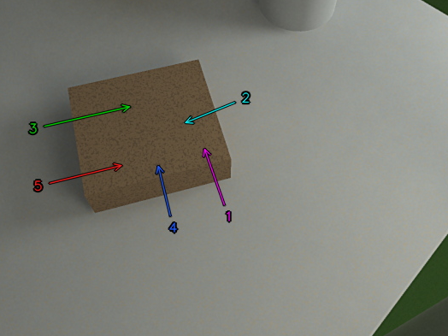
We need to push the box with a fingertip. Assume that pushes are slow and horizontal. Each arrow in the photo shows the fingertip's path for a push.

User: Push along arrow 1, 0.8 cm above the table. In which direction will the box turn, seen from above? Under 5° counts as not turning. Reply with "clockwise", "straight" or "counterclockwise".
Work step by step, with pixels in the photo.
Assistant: The push goes from (224, 205) to (204, 149).
In the photo, it goes mostly up.
The center of mass is at (149, 132). Projected to the push's height, it's at (150, 138).
The push's line passes right of the center of mass.
Pushing up, right of the center of mass, turns it counterclockwise.
Answer: counterclockwise
